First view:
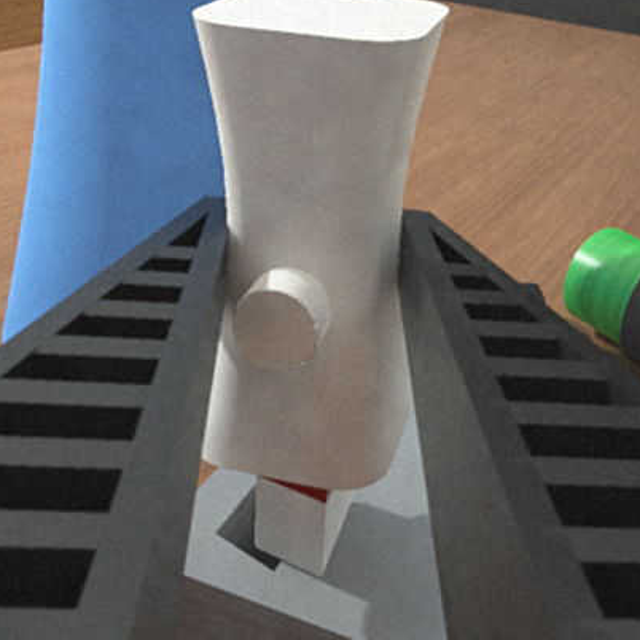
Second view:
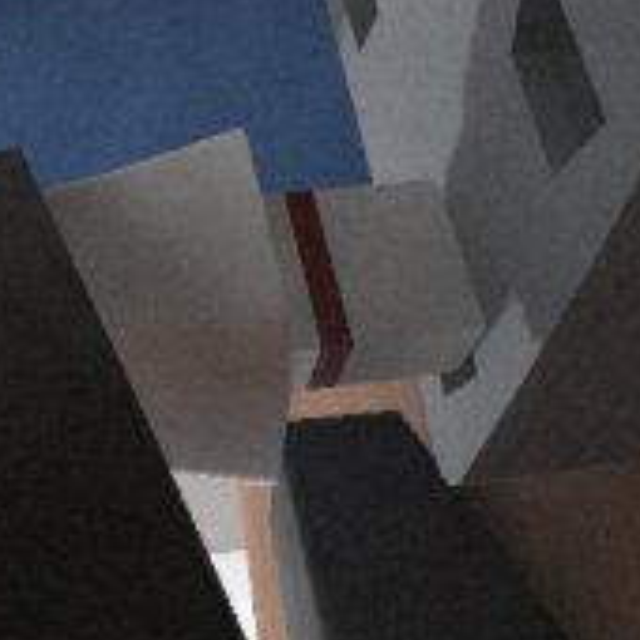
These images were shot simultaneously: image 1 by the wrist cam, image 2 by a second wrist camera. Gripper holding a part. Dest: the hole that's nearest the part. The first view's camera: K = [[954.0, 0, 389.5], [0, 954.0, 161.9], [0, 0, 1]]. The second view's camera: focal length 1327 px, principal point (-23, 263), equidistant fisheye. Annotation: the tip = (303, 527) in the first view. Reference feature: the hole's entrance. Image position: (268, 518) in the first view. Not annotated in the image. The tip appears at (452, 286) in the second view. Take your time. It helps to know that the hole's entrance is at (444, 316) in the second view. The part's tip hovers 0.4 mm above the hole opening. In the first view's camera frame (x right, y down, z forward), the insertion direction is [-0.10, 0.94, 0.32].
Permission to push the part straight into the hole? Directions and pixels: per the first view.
No. Swing the part's back end 2 degrees right, pivoting on its tip. Twist it 8 degrees clockwise, as seen from its back end. Move the part 5.4 mm left and 2.0 mm farther from the camera. Then slide it straight in.
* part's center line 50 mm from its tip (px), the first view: (317, 225)
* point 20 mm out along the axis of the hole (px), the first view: (277, 407)
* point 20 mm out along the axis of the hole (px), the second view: (256, 333)
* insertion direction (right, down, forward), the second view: [1.00, -0.08, -0.04]
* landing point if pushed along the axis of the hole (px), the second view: (456, 286)
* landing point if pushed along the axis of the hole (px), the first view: (303, 529)
